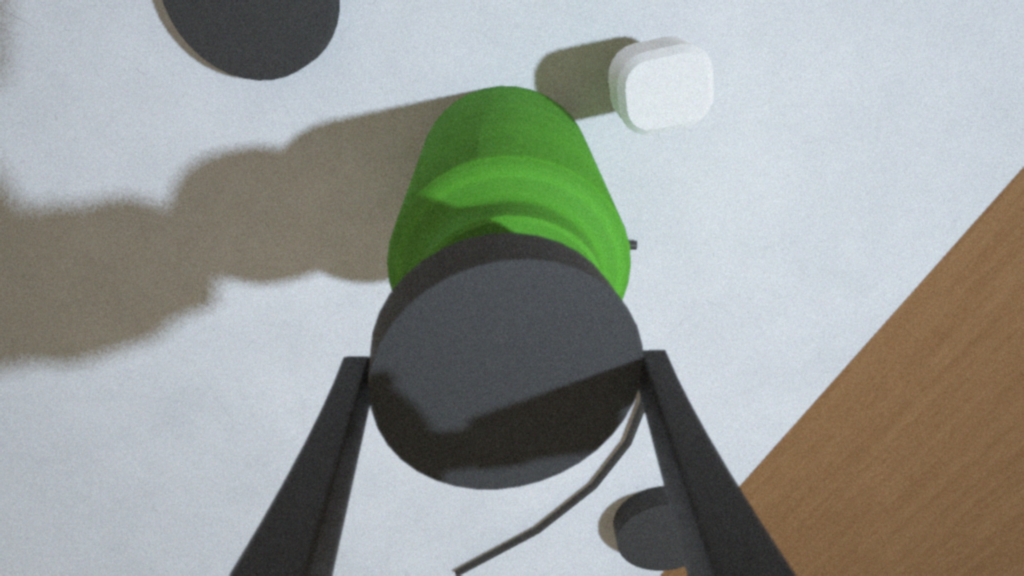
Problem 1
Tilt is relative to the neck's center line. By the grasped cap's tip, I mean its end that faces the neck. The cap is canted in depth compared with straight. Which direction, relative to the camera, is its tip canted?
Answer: Away from the camera

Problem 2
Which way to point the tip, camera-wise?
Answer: Toward the camera.

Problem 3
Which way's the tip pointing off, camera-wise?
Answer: Away from the camera.

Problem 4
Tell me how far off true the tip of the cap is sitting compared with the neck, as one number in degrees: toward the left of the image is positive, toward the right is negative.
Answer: 10°

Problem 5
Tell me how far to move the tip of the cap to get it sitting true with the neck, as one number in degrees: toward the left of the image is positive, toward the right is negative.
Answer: -10°

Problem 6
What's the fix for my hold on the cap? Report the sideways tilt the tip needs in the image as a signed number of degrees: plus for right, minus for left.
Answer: 10°

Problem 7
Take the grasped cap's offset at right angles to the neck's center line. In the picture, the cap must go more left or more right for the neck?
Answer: More right

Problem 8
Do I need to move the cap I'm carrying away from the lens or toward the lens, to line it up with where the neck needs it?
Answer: I need to move it away from the lens.

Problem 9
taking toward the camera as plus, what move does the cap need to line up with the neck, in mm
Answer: -3.5 mm
